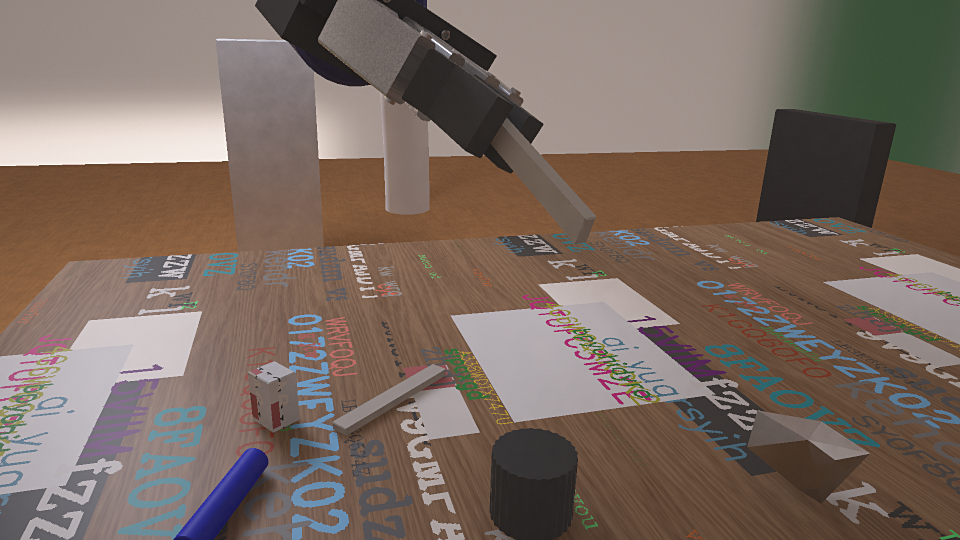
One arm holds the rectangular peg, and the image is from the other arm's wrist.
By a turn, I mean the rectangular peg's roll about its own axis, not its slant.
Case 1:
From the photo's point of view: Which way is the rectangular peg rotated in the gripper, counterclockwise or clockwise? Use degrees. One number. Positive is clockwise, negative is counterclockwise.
-27.8
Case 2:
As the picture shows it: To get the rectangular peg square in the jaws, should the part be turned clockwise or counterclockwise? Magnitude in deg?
clockwise, 27.8°
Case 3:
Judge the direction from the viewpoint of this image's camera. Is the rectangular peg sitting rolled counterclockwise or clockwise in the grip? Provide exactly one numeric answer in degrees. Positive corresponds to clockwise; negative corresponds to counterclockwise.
-27.8
